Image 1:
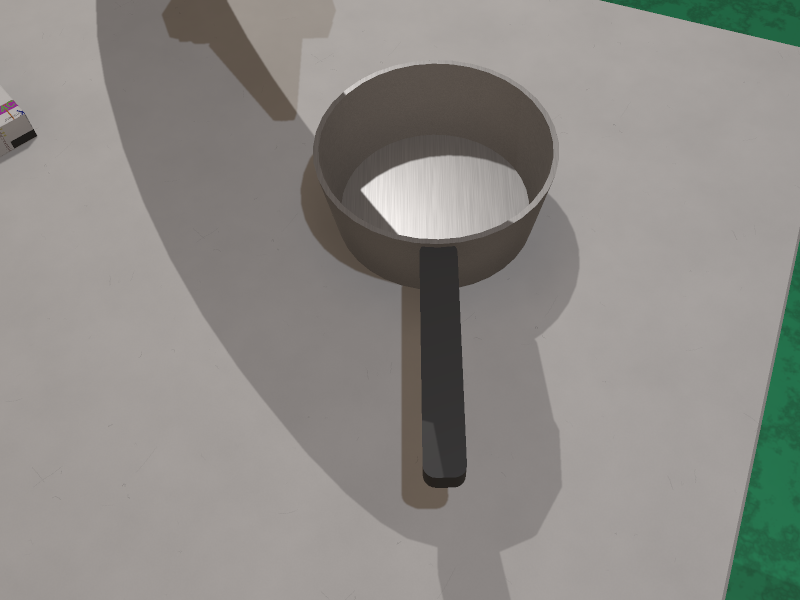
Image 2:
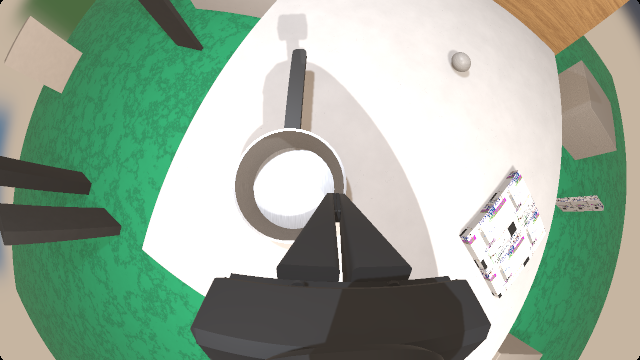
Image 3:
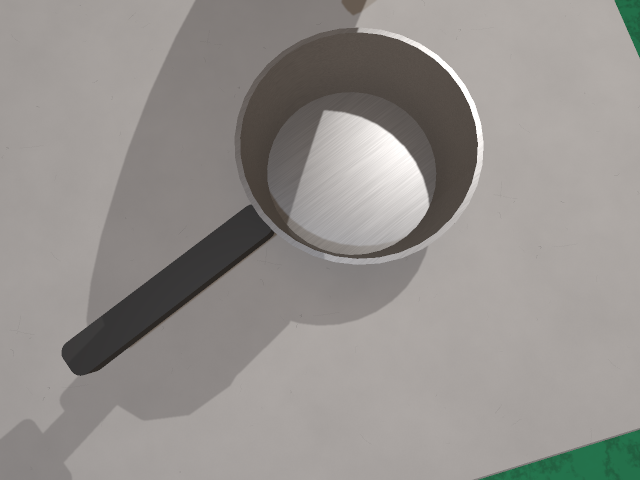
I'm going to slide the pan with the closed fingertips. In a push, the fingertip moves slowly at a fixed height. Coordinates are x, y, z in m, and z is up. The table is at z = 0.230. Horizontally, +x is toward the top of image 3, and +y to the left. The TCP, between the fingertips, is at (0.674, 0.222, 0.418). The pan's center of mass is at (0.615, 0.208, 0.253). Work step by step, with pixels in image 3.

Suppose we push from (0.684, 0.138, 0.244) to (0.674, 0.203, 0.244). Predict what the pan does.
Center of mass: (344, 169)
Path: (435, 84) to (349, 96)
Looking along the push, its line passes 0.059 m right of the center of mass.
Pushing on the right turns it counterclockwise.
Answer: It slides, and turns counterclockwise by about 20° (seen from above).
